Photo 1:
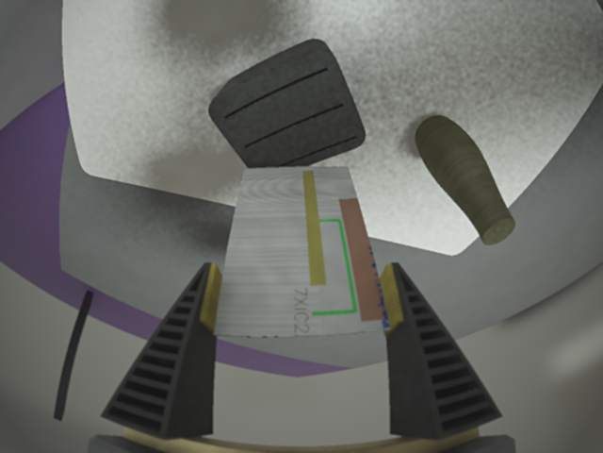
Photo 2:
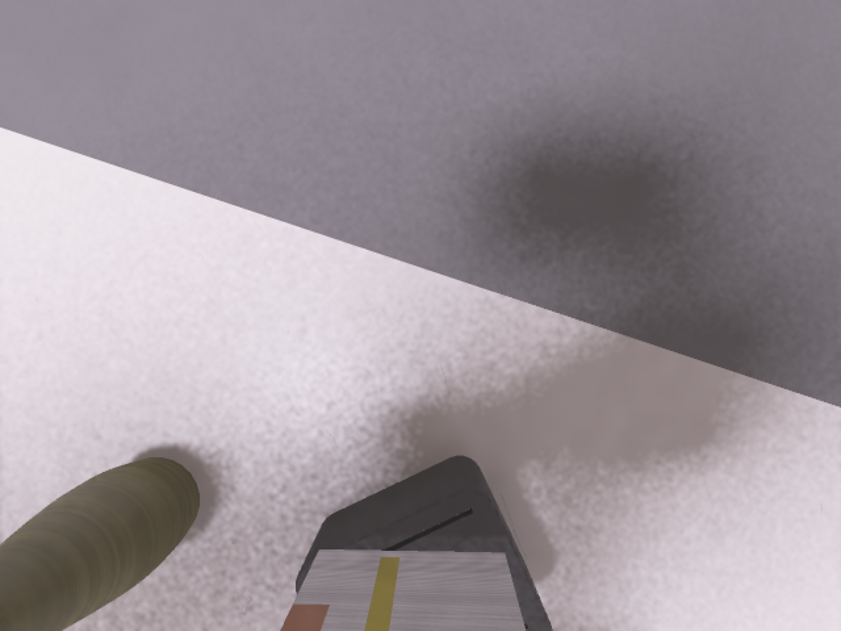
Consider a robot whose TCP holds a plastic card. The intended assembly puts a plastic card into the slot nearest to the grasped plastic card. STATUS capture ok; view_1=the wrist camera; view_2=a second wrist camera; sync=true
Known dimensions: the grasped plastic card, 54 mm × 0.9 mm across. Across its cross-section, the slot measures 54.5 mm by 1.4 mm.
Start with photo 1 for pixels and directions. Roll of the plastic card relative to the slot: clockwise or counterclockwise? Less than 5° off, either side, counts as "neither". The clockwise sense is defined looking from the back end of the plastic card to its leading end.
clockwise
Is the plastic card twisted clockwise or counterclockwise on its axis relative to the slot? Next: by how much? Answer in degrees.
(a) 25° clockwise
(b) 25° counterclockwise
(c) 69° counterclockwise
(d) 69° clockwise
a
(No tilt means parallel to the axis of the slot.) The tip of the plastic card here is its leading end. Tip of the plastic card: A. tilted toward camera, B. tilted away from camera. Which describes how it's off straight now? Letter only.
B
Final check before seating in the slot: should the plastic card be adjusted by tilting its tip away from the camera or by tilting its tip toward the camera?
It should be adjusted by tilting its tip 2° toward the camera.
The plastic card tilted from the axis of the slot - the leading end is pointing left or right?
left
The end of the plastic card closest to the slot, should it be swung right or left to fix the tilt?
It should be swung right.
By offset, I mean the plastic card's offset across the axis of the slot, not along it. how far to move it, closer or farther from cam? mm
closer, 2.6 mm
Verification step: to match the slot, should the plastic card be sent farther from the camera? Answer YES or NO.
NO
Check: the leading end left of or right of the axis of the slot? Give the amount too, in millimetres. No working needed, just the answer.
left, 6.1 mm
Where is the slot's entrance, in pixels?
(307, 155)
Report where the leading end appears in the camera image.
(296, 167)
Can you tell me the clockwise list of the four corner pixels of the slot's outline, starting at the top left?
(264, 171), (354, 136), (355, 138), (266, 173)
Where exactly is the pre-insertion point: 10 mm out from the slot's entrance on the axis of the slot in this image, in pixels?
(308, 165)
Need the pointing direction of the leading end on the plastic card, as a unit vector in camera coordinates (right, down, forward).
[-0.04, -0.73, 0.68]
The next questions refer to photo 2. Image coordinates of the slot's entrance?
(391, 549)
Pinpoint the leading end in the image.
(411, 552)
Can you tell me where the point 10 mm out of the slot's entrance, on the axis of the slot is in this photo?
(389, 565)
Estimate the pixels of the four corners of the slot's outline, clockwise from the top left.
(313, 583), (468, 510), (470, 514), (315, 588)
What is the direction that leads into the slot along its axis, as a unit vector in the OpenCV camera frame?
[0.00, 0.00, 1.00]
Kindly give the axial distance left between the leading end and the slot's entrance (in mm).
7.5 mm
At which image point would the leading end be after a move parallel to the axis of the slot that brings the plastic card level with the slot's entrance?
(411, 540)
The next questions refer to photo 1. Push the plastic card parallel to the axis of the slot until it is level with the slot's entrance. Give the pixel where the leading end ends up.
(296, 159)
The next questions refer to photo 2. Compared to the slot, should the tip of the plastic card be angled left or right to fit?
Left.
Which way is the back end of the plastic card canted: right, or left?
It's canted left.
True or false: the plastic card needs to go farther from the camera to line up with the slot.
True
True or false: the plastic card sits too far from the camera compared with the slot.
False
